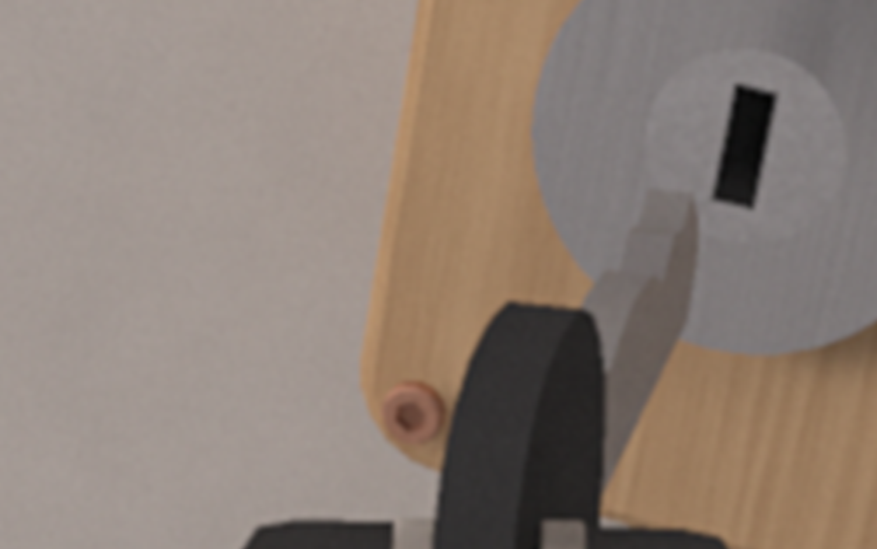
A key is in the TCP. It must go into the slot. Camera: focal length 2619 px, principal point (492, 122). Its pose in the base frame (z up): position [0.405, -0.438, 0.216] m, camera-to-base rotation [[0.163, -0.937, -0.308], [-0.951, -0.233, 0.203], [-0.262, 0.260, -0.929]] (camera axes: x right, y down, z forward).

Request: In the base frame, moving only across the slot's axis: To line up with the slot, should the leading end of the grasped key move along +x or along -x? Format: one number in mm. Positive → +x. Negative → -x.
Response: -1
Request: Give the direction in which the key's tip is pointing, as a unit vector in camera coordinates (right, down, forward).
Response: [0.24, -0.30, 0.92]
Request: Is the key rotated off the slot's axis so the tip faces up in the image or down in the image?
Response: up
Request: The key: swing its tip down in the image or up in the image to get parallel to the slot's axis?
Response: down
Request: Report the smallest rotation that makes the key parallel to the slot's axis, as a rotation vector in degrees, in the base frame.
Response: [-1, 2, 0]
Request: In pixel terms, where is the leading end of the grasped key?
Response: (677, 238)
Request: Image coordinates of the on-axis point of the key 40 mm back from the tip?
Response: (529, 514)
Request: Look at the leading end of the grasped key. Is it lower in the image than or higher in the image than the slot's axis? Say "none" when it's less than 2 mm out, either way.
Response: none
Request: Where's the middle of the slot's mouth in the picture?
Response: (744, 146)
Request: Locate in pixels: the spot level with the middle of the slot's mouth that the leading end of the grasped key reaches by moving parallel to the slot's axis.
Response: (742, 137)
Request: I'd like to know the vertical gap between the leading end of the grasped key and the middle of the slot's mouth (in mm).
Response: 24 mm
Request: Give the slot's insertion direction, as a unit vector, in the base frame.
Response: [0.00, 0.00, -1.00]
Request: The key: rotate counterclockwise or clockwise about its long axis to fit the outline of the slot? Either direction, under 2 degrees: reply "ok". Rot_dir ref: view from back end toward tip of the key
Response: clockwise
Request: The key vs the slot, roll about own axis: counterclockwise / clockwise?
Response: counterclockwise
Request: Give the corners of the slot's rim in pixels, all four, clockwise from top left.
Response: (735, 82), (778, 92), (754, 210), (711, 199)
